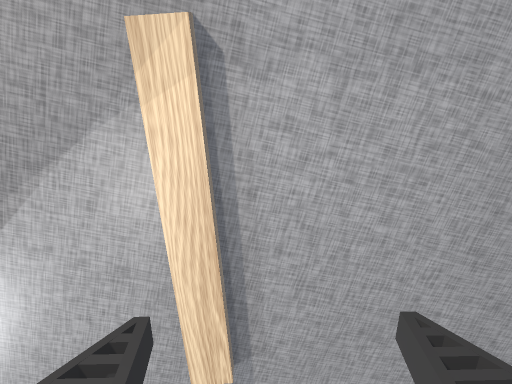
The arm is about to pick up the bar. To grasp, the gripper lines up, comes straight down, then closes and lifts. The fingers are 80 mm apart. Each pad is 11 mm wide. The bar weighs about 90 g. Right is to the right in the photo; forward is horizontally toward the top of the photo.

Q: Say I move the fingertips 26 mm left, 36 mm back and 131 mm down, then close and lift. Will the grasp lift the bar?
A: Yes.

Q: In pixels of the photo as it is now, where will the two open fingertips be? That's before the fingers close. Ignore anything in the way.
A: [162, 229] and [282, 227]

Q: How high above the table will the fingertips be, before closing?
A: 8 mm

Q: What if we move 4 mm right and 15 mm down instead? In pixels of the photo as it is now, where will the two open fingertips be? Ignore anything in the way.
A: [171, 299] and [393, 295]

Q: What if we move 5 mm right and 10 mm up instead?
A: [161, 355] and [426, 349]

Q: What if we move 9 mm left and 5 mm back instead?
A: [127, 343] and [369, 338]

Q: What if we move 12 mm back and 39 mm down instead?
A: [175, 286] and [361, 282]

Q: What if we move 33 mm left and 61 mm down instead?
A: [109, 235] and [281, 232]

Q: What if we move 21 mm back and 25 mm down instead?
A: [171, 324] and [368, 320]
